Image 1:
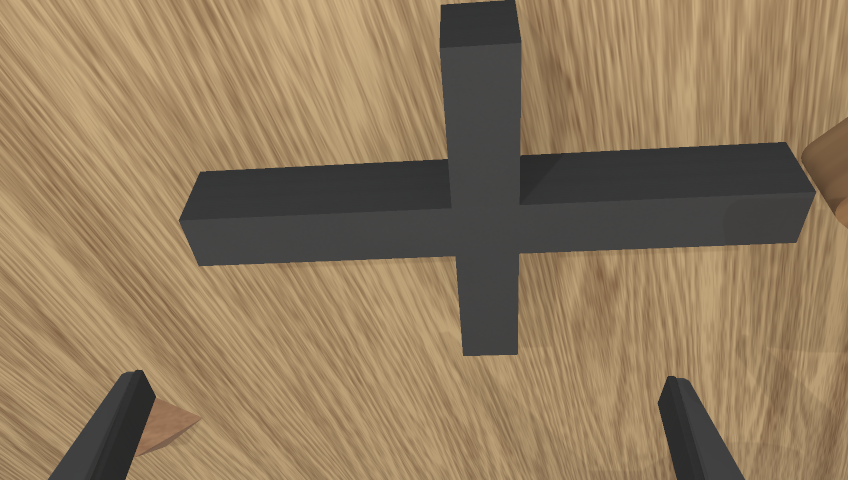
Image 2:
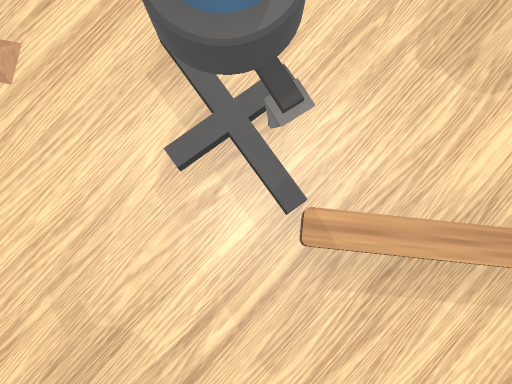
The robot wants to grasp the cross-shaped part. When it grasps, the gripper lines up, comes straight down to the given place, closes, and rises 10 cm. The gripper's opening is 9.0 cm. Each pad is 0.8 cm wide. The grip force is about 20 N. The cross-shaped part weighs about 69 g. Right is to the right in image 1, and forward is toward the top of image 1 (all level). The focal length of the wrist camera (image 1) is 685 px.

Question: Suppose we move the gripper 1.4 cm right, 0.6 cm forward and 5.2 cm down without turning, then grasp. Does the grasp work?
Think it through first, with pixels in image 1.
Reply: Open fingertips: [278, 177] and [681, 177]
Their height above the table: 2.4 cm
Way in: clear.
Between the pads: nothing. They close 0.4 cm short of it.
Answer: No

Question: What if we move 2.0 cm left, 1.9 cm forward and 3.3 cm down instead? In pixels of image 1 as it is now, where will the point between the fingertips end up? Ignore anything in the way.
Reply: [308, 177]

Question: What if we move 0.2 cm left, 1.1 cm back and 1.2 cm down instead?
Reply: [396, 369]

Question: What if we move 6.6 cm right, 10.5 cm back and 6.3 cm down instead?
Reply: [610, 415]
